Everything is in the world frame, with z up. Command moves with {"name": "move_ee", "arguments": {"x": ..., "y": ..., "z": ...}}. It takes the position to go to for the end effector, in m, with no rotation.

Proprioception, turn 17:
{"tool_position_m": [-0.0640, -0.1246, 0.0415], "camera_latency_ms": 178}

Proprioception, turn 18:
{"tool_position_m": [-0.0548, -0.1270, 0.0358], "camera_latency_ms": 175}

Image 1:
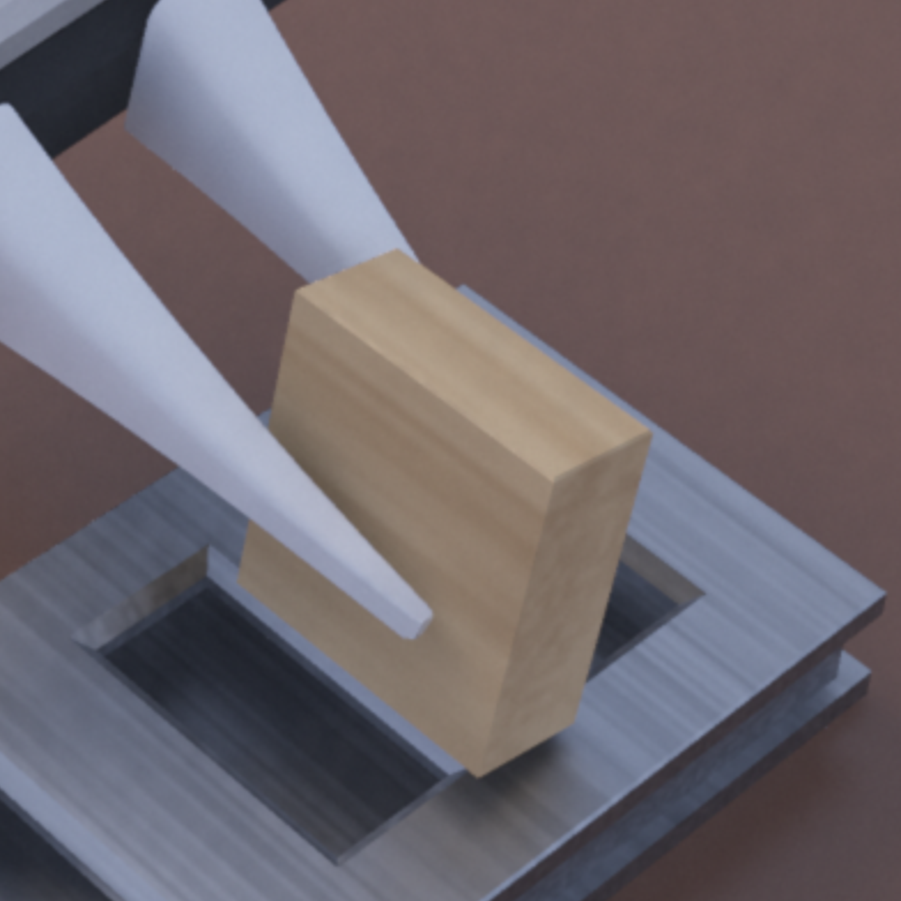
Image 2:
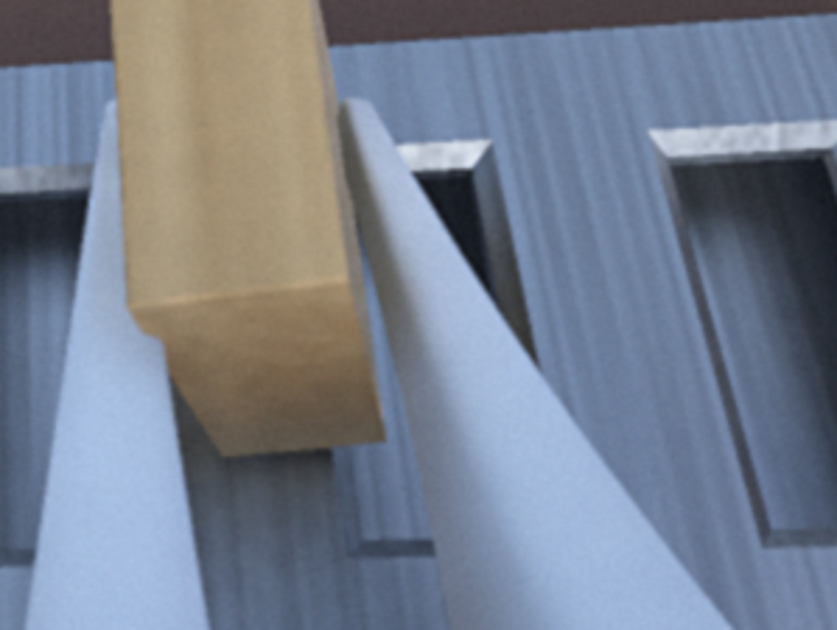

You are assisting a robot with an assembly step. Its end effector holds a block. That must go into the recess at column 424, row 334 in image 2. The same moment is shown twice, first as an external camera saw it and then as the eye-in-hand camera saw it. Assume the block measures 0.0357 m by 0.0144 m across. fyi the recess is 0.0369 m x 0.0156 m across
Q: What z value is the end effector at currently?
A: 0.0358
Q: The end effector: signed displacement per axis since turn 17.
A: [0.0092, -0.0024, -0.0057]
